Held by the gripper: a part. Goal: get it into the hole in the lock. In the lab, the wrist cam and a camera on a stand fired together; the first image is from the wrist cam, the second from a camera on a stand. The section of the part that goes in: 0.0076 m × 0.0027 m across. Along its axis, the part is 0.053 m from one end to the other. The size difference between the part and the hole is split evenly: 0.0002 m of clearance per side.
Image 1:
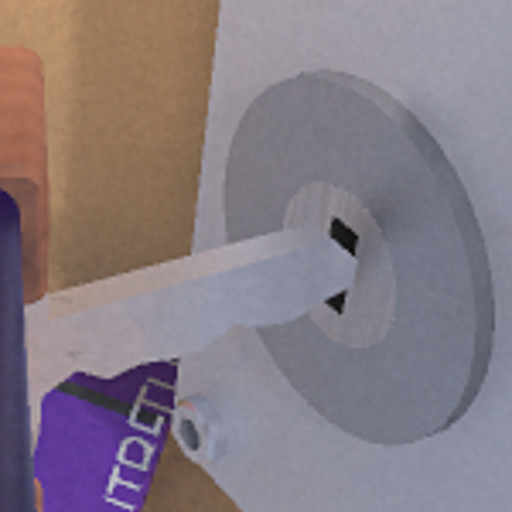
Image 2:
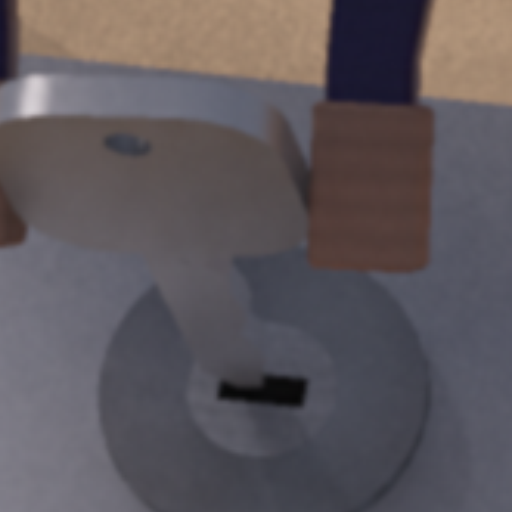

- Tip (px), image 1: (344, 264)
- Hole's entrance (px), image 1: (337, 266)
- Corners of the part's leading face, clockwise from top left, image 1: (336, 243), (358, 260), (352, 285), (330, 268)
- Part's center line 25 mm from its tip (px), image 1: (65, 346)
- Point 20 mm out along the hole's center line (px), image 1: (123, 347)
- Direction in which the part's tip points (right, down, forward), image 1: [0.85, -0.26, 0.47]
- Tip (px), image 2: (250, 372)
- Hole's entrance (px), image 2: (262, 389)
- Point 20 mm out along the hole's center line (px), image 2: (232, 290)
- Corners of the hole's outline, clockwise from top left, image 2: (221, 369), (309, 378), (303, 409), (216, 399)
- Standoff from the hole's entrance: 0.6 mm
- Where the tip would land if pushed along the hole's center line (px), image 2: (251, 375)
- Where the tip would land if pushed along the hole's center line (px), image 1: (350, 262)
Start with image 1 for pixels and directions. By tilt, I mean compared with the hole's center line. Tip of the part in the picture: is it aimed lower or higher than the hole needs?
lower
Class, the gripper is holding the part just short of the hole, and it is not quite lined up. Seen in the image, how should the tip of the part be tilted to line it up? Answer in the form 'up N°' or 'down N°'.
up 3.6°
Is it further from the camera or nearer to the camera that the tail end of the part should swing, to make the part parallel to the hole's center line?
Further
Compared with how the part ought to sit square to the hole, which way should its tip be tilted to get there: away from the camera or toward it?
Toward it
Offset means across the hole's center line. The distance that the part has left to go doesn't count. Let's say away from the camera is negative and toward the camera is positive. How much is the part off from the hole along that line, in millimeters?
+1.7 mm
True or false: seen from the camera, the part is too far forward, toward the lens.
True
